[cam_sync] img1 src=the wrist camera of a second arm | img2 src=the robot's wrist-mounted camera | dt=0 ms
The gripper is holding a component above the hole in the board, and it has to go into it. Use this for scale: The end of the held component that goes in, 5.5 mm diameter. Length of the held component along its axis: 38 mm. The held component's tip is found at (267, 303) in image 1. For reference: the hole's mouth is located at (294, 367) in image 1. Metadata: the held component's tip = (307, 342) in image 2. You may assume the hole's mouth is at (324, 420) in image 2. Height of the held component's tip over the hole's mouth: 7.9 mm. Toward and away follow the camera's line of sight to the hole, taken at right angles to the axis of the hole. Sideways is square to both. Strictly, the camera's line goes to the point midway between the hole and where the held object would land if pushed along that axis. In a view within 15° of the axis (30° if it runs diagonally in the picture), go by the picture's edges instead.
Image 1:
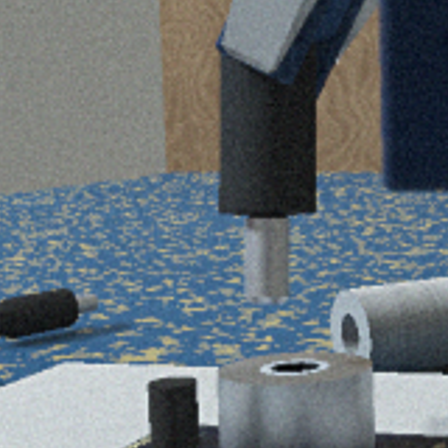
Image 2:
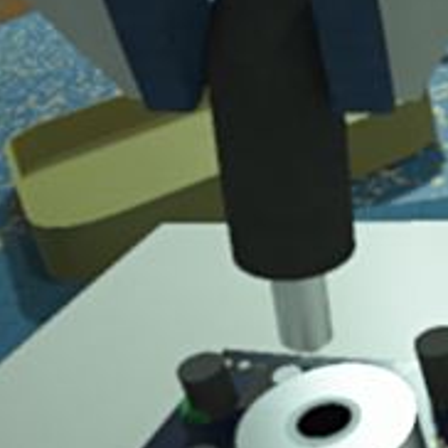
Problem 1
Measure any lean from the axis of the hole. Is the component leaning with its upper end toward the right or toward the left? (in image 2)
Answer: Its upper end is leaning toward the right.
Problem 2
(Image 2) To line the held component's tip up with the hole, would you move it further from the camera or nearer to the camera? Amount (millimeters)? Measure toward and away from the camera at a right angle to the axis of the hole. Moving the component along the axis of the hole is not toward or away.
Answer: 2.8 mm nearer
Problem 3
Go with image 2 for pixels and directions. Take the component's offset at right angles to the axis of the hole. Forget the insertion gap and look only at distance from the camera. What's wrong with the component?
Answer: Too far from the camera.
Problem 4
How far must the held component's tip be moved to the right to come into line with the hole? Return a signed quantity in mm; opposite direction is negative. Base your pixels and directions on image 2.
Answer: -1.0
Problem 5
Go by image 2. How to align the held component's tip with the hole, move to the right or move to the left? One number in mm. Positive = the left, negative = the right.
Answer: 1.0
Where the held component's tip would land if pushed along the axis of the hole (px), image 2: (328, 402)
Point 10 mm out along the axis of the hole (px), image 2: (296, 342)
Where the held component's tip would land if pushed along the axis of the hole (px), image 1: (270, 368)
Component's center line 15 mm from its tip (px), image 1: (268, 180)
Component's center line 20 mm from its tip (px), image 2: (283, 161)
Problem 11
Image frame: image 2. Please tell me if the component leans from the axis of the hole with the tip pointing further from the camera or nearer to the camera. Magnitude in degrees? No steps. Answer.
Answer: 4 deg further
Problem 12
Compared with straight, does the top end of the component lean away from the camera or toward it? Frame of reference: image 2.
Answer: toward
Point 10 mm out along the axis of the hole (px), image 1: (291, 285)
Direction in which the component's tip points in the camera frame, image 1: [0.01, 0.99, -0.13]
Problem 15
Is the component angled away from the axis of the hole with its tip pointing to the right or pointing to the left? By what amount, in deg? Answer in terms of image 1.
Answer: 3 deg left
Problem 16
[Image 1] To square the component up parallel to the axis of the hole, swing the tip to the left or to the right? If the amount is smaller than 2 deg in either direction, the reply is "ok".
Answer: Right
